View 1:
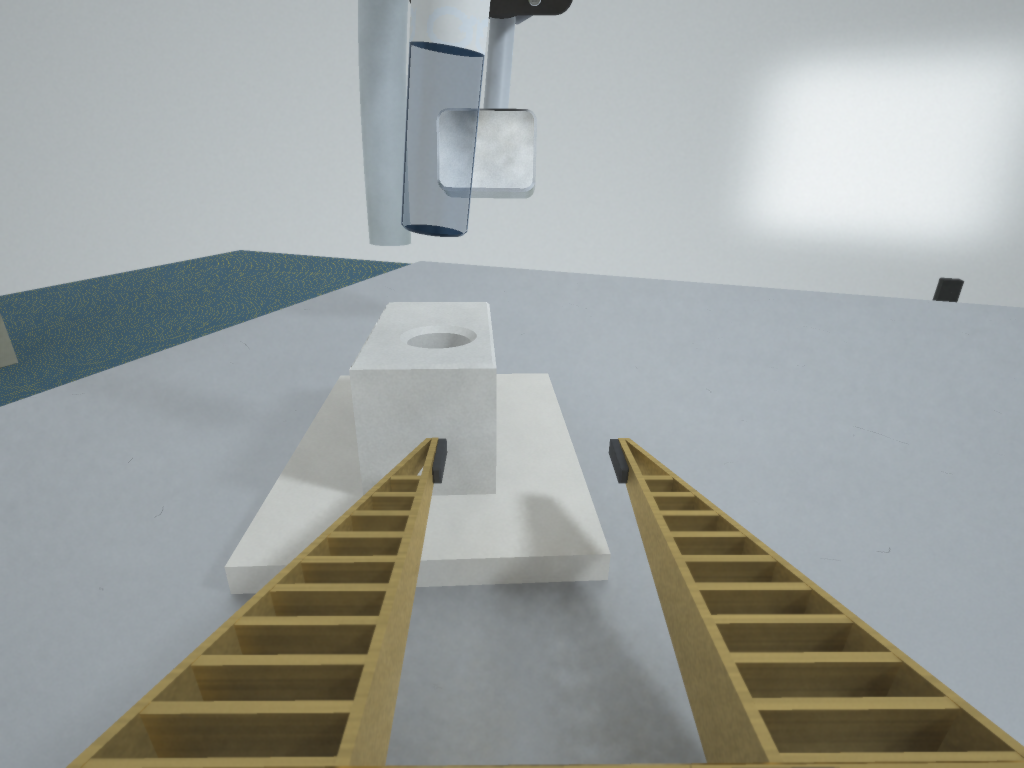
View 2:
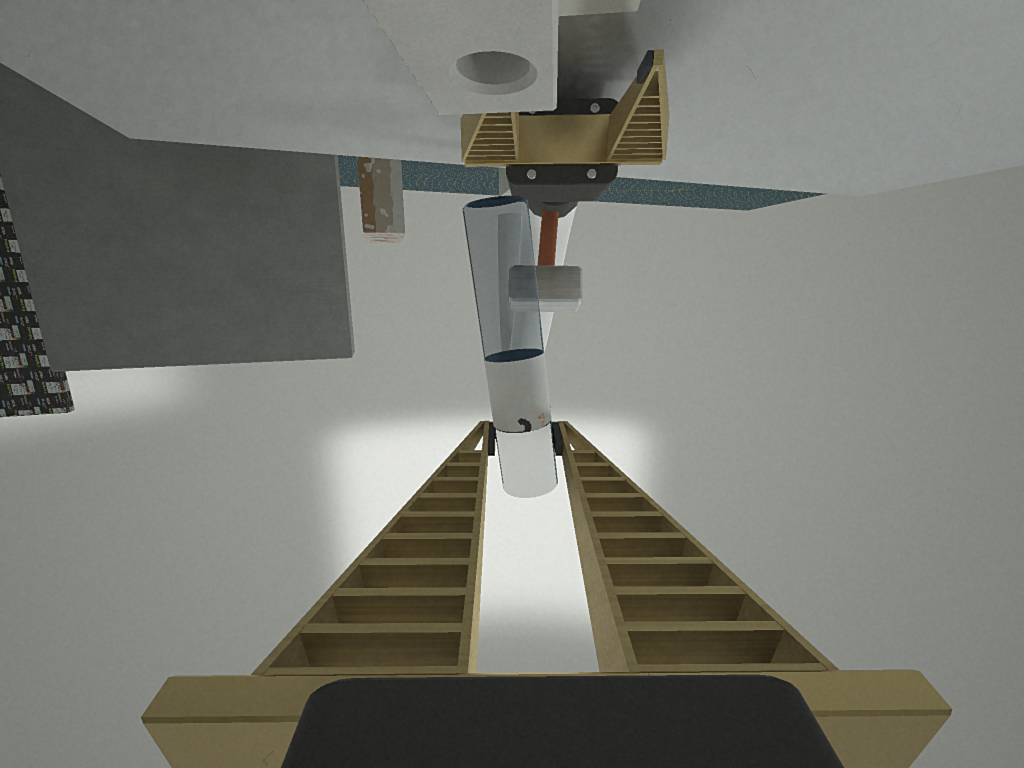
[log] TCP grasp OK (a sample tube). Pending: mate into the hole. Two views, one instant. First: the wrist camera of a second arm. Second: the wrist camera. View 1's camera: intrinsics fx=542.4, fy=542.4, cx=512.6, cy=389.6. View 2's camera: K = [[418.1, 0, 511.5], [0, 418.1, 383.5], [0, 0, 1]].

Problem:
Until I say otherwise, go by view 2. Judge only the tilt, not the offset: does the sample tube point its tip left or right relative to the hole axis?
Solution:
left

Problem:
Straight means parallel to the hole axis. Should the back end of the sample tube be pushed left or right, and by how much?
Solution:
Left, 7.1°

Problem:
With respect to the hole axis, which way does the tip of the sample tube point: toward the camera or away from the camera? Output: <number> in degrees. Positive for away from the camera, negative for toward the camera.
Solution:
-1.7

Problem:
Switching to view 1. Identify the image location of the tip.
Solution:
(434, 230)

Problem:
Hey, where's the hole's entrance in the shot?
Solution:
(438, 336)

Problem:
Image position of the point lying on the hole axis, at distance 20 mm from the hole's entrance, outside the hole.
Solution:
(436, 272)

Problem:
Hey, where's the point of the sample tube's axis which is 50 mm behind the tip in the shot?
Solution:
(448, 28)

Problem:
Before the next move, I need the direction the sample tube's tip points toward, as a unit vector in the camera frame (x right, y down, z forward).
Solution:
[-0.14, 0.89, 0.43]

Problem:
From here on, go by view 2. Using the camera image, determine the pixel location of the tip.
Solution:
(494, 201)

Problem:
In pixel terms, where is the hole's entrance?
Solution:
(493, 75)

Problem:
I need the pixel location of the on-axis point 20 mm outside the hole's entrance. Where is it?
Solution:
(494, 155)

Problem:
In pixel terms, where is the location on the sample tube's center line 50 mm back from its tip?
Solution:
(515, 368)

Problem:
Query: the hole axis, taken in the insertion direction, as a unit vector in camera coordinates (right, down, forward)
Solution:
[0.00, -0.97, -0.23]

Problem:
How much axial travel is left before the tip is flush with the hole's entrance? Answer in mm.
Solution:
32.2 mm

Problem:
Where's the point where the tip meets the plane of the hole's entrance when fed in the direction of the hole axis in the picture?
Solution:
(493, 75)

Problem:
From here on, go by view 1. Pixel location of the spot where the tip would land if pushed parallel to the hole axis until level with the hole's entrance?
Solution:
(438, 336)

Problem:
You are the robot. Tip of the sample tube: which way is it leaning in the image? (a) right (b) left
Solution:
b
